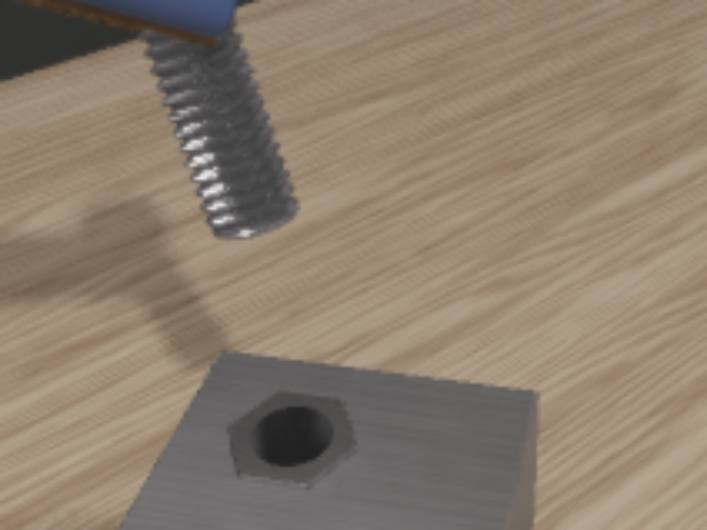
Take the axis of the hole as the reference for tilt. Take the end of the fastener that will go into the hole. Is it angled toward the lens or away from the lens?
Toward the lens

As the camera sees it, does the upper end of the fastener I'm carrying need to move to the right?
Yes

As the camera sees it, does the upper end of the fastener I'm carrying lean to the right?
No

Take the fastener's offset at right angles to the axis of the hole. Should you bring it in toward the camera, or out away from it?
Out away from it
